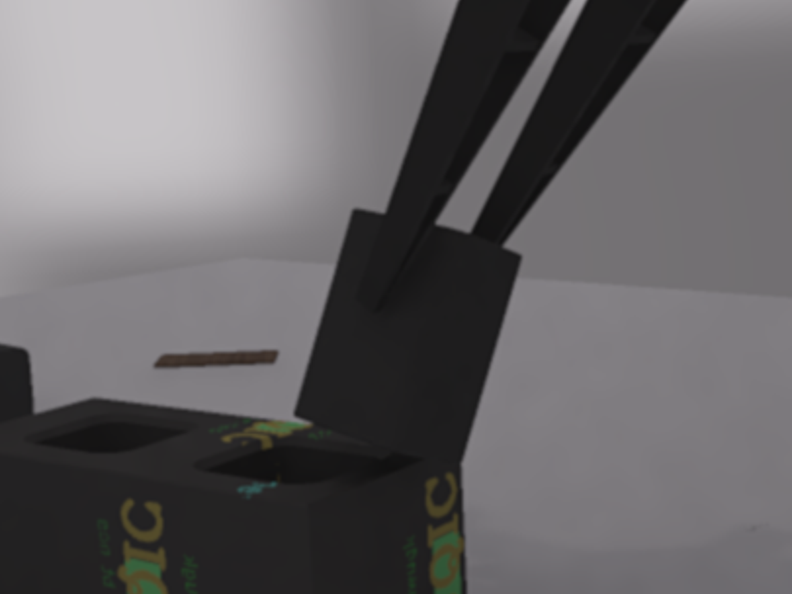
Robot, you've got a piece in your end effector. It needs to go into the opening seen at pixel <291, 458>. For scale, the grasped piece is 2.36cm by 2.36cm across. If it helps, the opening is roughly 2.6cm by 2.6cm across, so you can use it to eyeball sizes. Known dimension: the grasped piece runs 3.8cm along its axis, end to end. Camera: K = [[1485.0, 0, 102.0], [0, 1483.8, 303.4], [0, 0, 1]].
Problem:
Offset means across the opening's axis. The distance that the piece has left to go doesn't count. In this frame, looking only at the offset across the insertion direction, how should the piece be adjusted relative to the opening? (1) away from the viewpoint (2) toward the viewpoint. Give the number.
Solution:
1
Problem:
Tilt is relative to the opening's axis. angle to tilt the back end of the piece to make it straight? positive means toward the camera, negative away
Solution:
+9°
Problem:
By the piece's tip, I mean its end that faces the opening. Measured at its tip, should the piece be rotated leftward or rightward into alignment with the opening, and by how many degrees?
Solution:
Rightward, 19°
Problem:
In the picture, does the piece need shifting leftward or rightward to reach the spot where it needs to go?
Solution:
It needs shifting leftward.
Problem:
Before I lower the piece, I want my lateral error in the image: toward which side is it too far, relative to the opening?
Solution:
The right.
